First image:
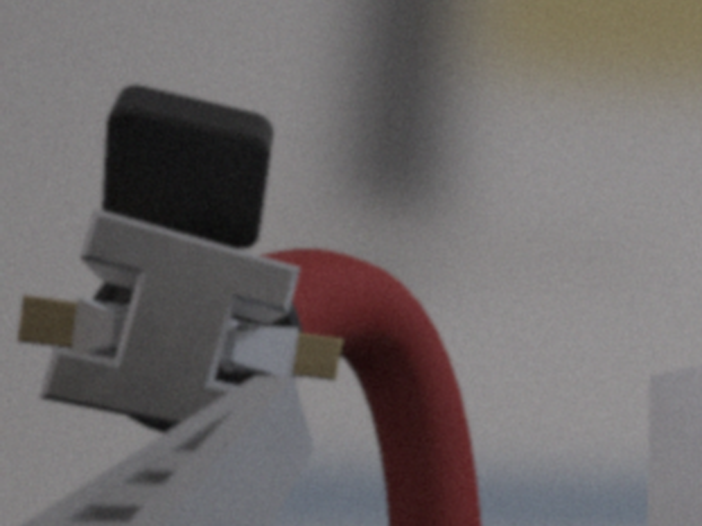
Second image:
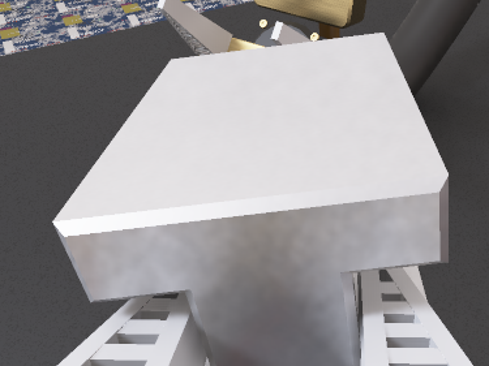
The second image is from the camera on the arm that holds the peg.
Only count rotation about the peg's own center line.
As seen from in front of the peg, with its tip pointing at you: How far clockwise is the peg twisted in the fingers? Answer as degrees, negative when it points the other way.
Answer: 7
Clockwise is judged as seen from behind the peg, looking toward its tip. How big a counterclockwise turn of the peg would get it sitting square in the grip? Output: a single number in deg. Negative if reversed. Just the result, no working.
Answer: -7
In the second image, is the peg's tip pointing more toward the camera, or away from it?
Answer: Away
